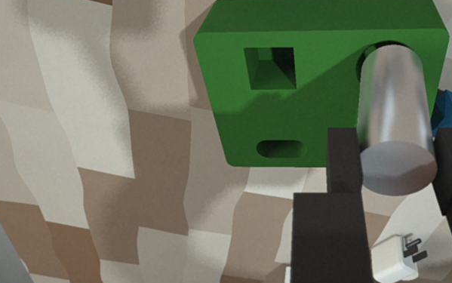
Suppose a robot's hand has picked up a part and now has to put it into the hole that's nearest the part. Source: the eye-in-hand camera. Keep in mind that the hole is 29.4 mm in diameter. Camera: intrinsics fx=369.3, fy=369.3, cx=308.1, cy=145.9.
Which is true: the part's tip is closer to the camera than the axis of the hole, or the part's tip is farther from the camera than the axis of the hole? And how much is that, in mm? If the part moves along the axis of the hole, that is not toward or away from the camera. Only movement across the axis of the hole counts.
4.8 mm closer
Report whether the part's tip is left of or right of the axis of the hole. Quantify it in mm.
2.1 mm right
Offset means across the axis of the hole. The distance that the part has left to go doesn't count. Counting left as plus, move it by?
2.1 mm
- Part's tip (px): (391, 72)
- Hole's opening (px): (386, 68)
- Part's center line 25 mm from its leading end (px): (392, 103)
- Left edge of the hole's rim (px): (358, 74)
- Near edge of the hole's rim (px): (381, 42)
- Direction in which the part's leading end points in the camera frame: [0.14, -0.68, 0.72]
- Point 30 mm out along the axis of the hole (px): (392, 103)
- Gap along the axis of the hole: 12.1 mm
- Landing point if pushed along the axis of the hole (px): (388, 59)
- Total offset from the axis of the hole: 5.2 mm
